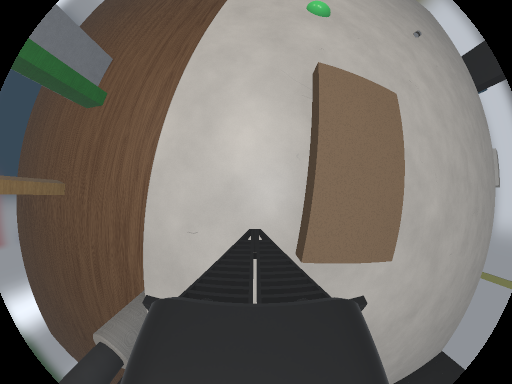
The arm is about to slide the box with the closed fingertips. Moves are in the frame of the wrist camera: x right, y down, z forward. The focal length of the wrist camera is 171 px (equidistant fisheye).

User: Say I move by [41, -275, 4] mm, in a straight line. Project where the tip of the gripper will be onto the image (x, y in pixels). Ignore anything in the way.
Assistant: [286, 8]

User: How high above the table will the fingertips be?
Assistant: 13 mm

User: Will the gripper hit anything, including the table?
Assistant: No
